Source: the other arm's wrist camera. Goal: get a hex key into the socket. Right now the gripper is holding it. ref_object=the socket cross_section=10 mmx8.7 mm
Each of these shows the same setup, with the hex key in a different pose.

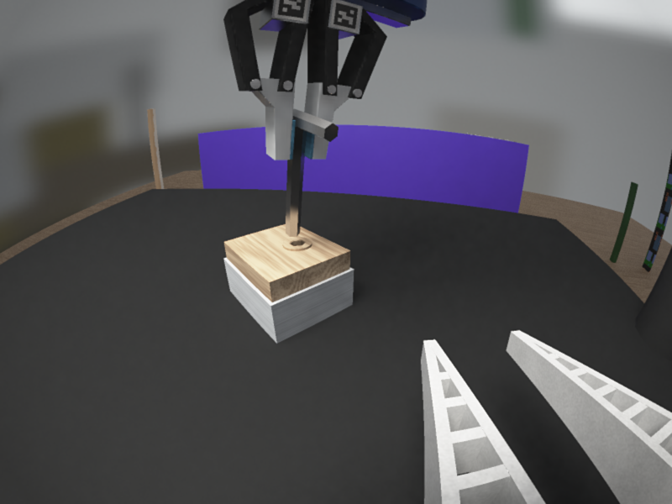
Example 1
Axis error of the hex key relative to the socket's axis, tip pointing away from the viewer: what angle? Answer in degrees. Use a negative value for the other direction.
15
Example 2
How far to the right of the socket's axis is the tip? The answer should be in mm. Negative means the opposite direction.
-2.6
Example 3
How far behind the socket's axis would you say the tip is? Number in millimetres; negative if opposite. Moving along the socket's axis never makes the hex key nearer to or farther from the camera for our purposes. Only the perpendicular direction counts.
-1.7
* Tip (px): [292, 233]

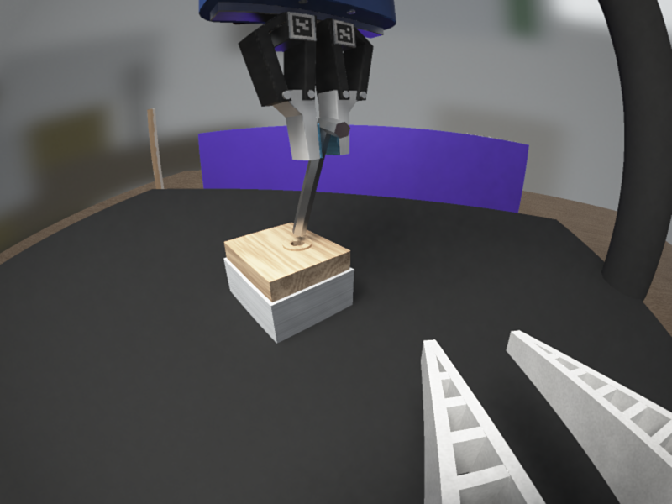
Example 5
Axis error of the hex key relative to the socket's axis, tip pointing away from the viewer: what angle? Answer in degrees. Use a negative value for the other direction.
3
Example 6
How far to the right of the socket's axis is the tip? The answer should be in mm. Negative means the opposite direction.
1.1
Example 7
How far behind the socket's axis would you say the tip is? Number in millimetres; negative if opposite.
5.9
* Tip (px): [298, 234]

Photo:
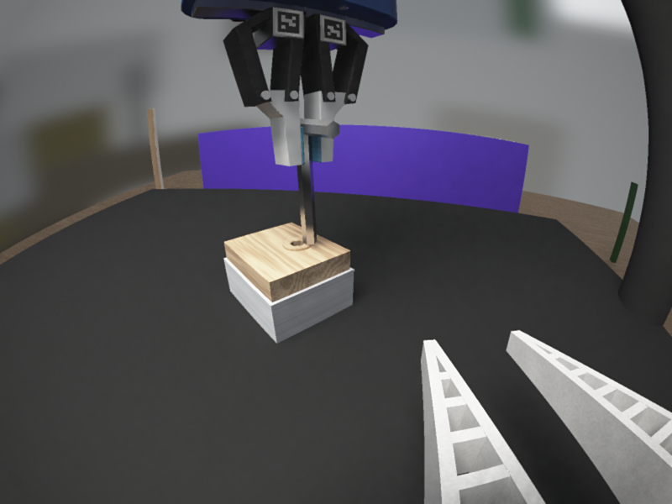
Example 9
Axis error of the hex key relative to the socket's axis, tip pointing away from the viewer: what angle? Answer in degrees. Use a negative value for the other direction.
5
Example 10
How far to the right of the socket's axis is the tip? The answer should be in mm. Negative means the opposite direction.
8.3
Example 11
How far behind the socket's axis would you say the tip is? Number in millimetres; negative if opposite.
-1.9
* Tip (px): [310, 242]

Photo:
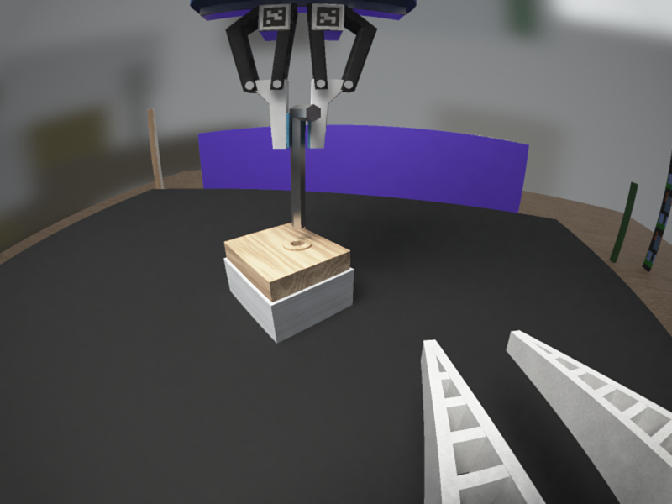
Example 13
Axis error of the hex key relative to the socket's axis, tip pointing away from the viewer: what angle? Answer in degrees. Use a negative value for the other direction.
2
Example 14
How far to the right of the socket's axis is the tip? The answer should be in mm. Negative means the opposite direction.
1.5
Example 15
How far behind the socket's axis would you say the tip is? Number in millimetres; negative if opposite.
5.4
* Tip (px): [298, 227]

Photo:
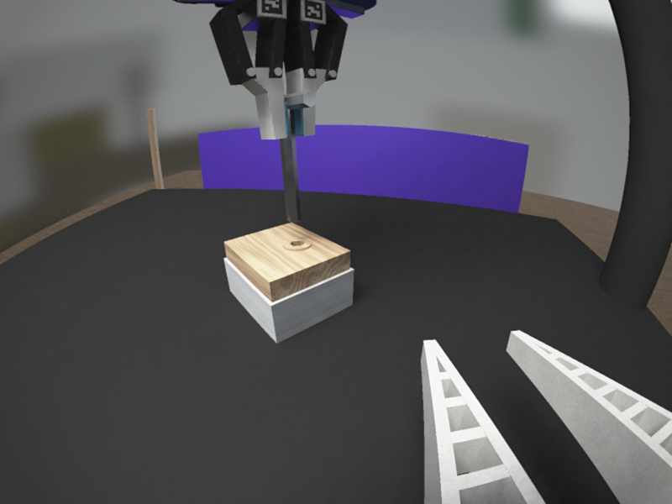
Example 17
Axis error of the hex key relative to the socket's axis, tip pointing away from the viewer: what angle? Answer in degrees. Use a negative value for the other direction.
1
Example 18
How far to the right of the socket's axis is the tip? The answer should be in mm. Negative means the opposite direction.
-1.2
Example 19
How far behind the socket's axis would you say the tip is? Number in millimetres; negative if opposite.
1.9
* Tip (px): [294, 220]

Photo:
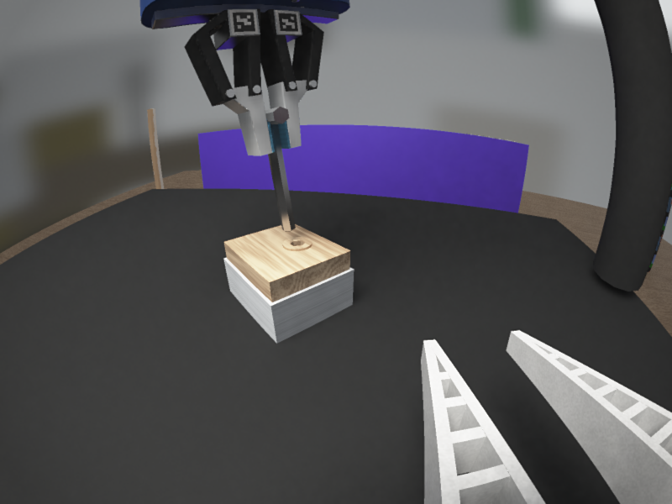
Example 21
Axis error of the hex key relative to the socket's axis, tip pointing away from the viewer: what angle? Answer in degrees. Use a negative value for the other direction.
2
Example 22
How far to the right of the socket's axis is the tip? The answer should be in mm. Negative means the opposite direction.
-4.9
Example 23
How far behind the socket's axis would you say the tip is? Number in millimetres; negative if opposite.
6.3
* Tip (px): [289, 229]

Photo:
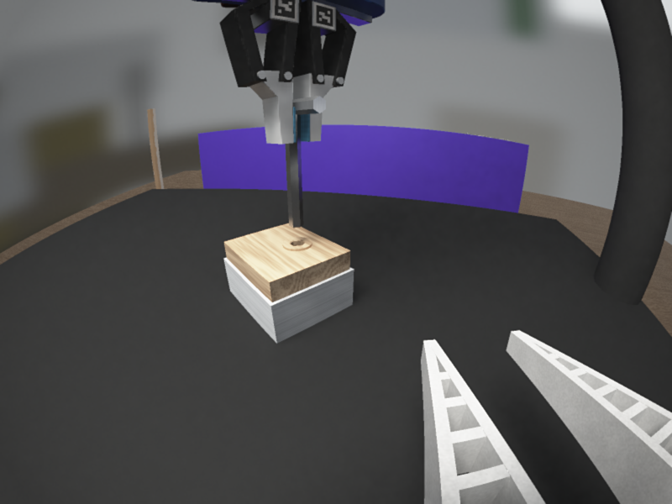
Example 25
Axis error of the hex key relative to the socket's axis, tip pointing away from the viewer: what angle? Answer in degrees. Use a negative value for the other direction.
0
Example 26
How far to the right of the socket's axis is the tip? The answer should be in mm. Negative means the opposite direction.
0.0
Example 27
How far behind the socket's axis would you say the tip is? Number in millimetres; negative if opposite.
0.0
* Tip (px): [296, 225]
